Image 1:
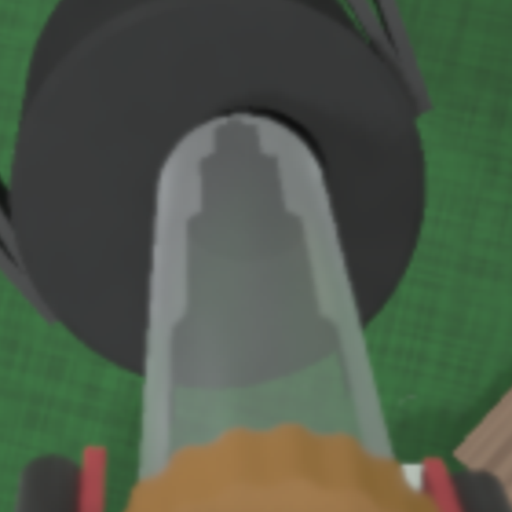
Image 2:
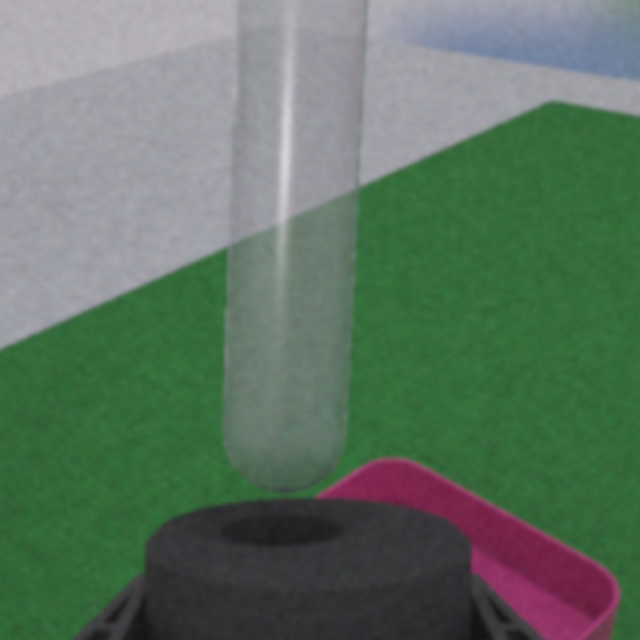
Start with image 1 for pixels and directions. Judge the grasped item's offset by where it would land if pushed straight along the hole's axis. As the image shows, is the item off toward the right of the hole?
No

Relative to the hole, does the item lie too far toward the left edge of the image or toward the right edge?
It lies too far toward the left edge.

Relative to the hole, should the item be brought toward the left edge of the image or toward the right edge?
It should be brought toward the right edge.

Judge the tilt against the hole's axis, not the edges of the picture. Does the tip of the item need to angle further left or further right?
Further left

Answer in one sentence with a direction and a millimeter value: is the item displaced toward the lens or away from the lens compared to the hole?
It is displaced 4.5 mm toward the lens.

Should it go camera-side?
No.
